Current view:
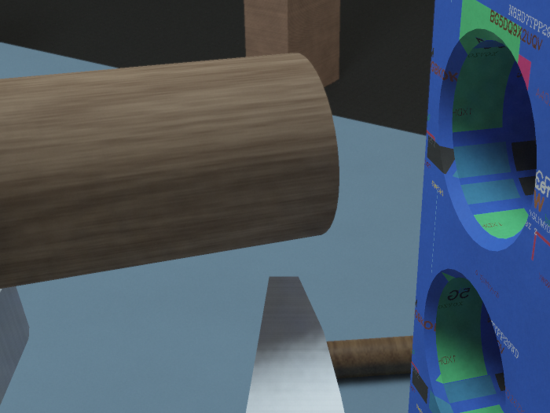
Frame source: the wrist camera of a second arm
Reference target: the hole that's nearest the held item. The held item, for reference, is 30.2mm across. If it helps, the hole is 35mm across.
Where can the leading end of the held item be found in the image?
[305, 145]

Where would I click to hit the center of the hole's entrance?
[482, 142]

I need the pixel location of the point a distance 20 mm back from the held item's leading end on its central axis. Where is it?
[186, 160]

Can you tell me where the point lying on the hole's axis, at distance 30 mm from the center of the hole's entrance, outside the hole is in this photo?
[321, 159]

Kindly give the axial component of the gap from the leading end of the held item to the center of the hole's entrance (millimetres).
32.2

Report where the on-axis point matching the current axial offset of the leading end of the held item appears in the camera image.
[308, 161]

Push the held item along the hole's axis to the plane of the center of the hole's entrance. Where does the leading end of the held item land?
[479, 128]

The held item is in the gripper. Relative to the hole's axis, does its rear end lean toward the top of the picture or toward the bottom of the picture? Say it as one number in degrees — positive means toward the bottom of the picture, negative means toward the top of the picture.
1.5

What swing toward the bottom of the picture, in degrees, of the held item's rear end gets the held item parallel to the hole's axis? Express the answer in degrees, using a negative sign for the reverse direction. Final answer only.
-1.5

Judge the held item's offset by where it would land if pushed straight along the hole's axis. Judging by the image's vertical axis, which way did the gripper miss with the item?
Up

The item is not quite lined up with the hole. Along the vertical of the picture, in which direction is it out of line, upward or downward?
Upward

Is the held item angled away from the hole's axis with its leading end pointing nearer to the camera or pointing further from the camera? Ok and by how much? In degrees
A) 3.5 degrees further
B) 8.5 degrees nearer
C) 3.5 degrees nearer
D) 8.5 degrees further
A

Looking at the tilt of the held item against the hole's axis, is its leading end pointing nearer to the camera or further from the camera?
Further

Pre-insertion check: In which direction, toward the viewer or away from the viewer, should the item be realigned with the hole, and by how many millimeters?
Toward the viewer, 0.9 mm

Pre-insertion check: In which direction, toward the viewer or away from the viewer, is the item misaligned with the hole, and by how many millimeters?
Away from the viewer, 0.9 mm
